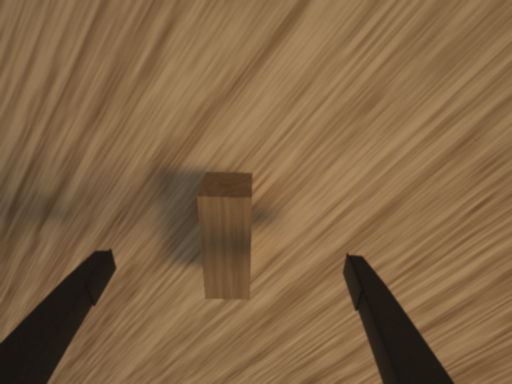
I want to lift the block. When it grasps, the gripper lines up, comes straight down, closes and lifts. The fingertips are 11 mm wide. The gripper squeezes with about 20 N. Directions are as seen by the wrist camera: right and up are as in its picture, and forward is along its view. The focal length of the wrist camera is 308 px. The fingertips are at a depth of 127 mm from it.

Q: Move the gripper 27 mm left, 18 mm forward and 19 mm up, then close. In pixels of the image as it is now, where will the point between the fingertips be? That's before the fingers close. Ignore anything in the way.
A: (175, 212)

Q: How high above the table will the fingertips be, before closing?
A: 5 mm

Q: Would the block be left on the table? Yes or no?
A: No
